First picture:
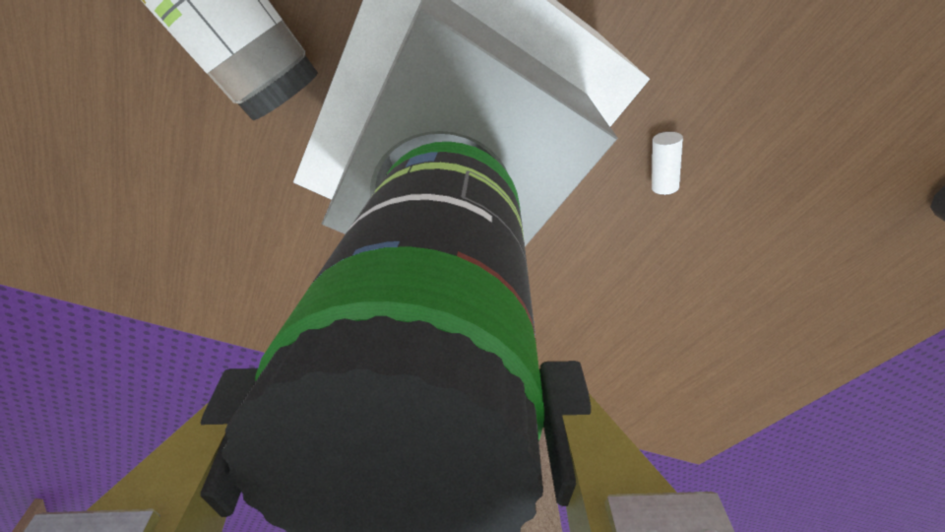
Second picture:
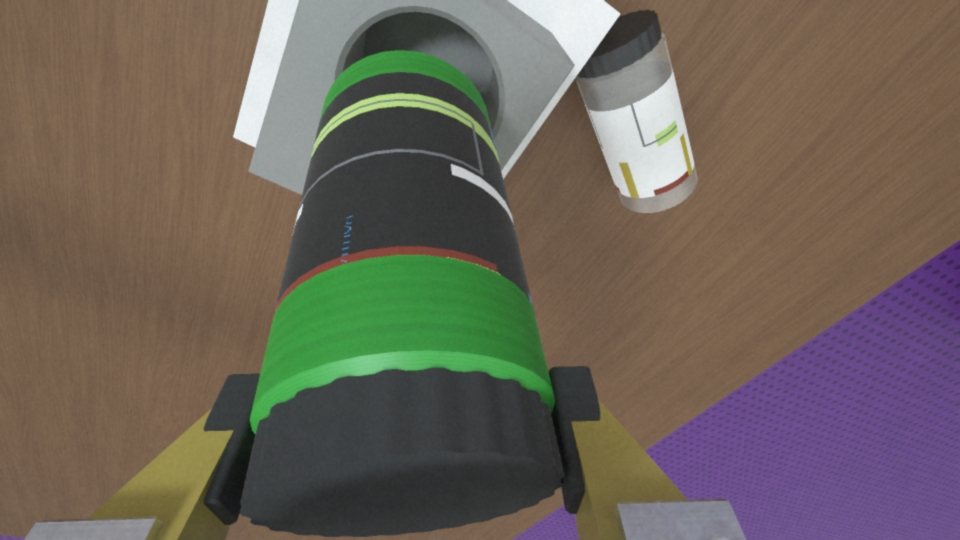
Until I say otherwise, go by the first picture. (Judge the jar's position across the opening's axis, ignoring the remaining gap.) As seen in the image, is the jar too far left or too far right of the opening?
Too far right

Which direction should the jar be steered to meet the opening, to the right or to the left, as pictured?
It should be steered to the left.

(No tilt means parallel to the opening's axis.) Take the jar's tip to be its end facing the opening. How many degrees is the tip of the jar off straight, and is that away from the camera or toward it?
9.4°, away from the camera

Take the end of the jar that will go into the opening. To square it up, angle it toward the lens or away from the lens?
Toward the lens

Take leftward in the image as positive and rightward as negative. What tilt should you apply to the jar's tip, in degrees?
5.3°

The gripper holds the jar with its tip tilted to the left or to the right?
The tip is tilted to the right.

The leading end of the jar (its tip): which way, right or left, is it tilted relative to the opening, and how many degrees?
Right, 5.3°

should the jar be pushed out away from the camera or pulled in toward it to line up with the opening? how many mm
pushed out away from the camera, 4.7 mm
